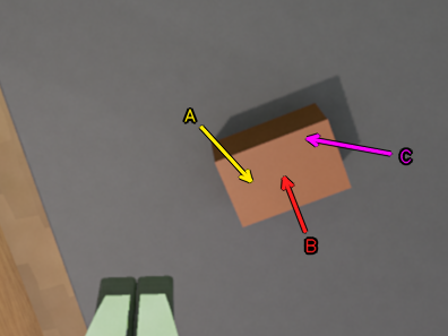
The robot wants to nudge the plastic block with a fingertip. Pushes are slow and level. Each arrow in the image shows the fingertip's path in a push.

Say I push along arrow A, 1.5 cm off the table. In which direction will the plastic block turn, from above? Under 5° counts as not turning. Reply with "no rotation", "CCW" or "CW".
CCW
